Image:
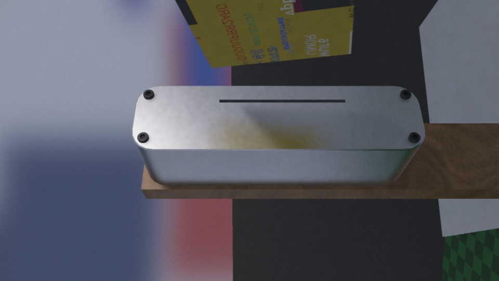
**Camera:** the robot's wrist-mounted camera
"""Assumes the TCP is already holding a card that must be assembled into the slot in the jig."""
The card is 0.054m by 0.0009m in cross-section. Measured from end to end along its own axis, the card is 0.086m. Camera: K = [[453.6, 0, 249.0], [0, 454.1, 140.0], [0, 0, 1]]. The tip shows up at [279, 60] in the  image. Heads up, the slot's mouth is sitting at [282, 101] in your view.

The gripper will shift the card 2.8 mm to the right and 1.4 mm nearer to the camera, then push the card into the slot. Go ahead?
Not yet. Swing the card's rear end 9.0° to the right and 11.4° further from the camera, pivoting on its tip. Then make that move, and push it straight in.
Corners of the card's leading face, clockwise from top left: [215, 65], [347, 52], [347, 54], [215, 68]

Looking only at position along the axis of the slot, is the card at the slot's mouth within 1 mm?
No
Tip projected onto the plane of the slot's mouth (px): [276, 97]
